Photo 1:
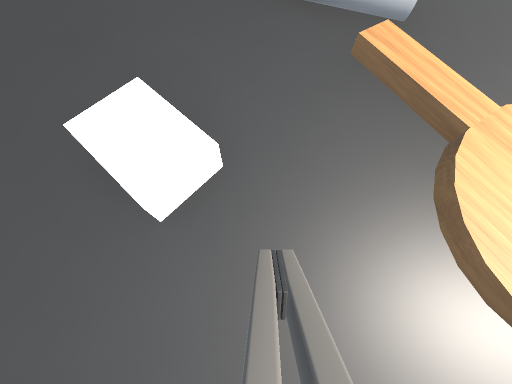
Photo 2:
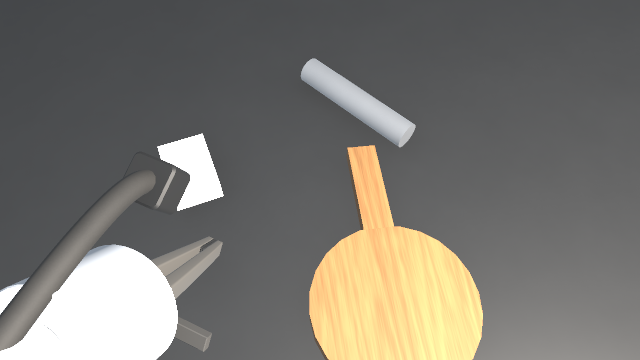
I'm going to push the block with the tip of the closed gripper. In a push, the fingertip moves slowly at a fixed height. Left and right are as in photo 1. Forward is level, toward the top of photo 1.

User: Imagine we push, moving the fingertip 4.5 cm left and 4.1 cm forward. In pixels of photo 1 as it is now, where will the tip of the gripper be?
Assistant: (173, 169)

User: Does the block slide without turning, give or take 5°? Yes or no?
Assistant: Yes

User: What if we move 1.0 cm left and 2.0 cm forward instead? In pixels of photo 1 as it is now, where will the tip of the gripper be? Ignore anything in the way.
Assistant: (249, 212)

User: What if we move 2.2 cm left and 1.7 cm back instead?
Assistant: (216, 312)

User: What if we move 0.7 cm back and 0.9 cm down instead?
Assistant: (273, 281)

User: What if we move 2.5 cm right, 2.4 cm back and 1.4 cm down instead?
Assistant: (333, 327)

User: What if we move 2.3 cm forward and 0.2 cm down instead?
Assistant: (272, 209)
